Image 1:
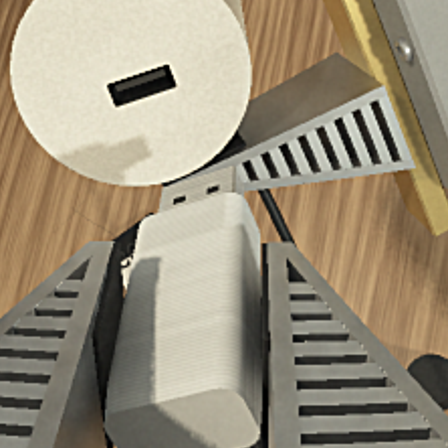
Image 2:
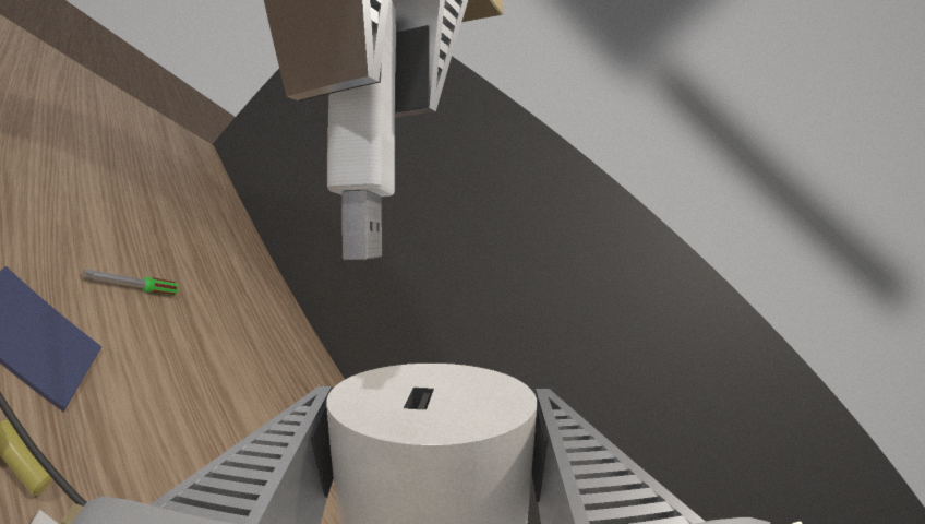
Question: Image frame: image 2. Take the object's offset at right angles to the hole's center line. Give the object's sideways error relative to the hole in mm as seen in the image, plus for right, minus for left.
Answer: -10.6 mm
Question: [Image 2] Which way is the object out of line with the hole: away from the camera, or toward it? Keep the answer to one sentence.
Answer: It is out of line toward the camera.
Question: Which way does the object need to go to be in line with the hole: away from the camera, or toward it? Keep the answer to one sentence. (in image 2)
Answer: It needs to go away from the camera.
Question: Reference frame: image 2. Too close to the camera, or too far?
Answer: Too close.
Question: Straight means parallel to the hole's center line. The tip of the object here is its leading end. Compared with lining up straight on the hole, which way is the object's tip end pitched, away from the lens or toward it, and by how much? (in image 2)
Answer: Toward the lens, 4°
